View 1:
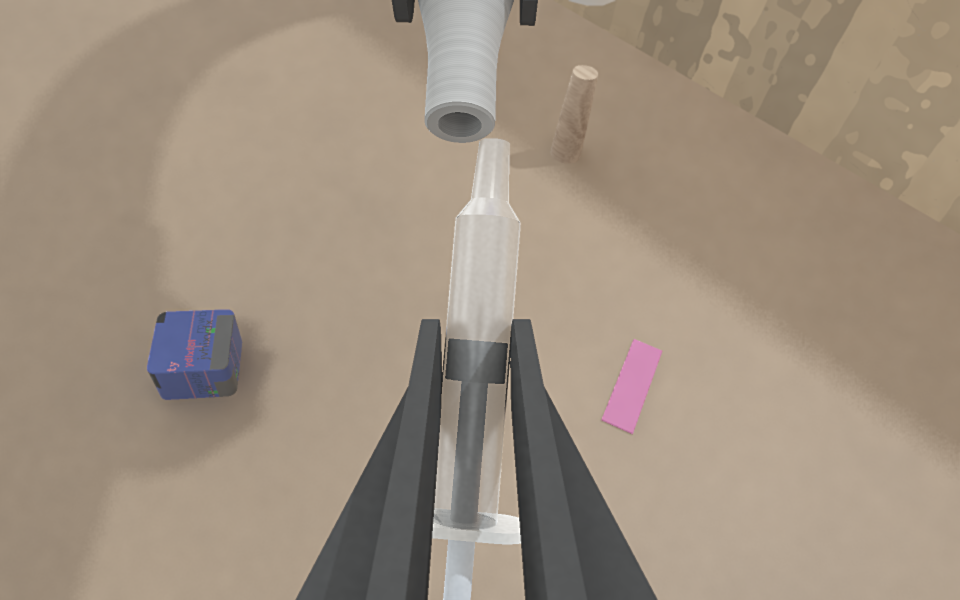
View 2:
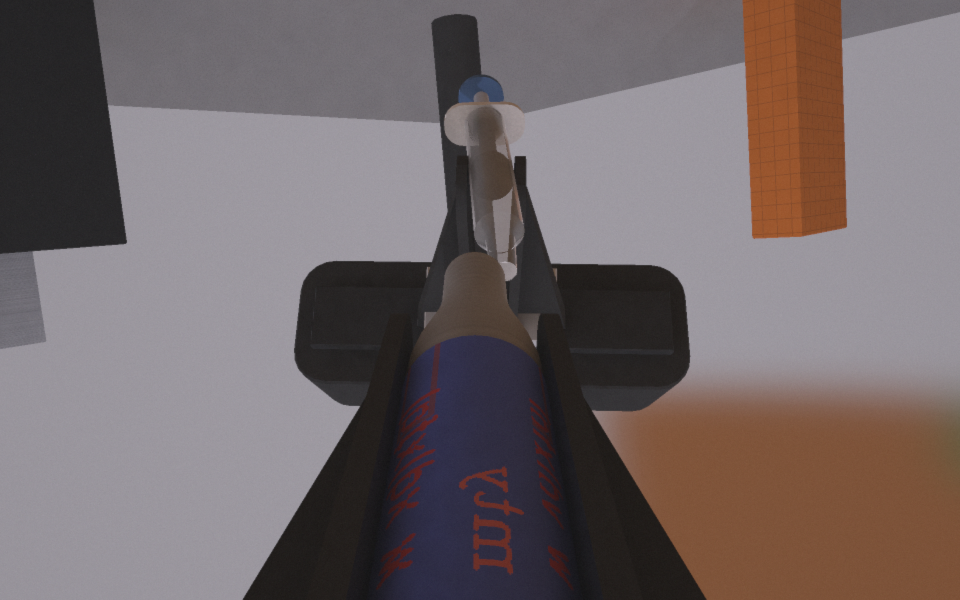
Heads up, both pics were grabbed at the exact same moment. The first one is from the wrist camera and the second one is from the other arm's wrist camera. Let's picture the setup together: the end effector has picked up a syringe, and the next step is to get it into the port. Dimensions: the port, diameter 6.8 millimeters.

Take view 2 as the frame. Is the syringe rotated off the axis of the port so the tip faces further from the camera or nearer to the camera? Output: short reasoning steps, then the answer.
Tip at (504, 271)
50 mm back along its center line: (486, 139)
If it were straight, that would be at (496, 190)
The difference has a component of 53.0 px nearer to the camera
At about 4.0 px/mm, that's 53.0 / 4.0 = 13.2 mm
Its rear end leans asin(13.2 / 50) = 15° that way, so its tip points further from the camera
Answer: Further
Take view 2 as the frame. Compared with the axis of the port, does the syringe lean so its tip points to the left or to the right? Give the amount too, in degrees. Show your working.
Tip at (504, 271)
50 mm back along its center line: (486, 139)
If it were straight, that would be at (496, 190)
The difference has a component of 8.0 px to the left
At about 4.08 px/mm, that's 8.0 / 4.08 = 2.0 mm
Its rear end leans asin(2.0 / 50) = 2° that way, so its tip points to the right
Answer: Right, 2°
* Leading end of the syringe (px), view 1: (494, 143)
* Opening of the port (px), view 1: (459, 125)
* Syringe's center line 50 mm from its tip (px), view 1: (467, 471)
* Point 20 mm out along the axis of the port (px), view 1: (454, 243)
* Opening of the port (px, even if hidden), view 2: (474, 279)
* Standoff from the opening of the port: 2.9 mm
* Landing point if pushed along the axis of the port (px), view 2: (505, 278)
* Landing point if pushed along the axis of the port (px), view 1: (494, 126)
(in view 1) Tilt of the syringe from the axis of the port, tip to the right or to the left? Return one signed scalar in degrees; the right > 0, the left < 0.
+3
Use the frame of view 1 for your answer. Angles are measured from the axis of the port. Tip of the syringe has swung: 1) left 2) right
2
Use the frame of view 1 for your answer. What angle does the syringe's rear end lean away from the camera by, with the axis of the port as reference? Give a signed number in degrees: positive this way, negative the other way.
+15
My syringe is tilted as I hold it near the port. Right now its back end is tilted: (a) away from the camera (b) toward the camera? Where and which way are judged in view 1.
a
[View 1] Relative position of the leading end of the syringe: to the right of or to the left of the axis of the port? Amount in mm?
Right, 5.5 mm
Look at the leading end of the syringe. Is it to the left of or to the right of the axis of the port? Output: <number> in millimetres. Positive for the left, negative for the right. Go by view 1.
-5.5
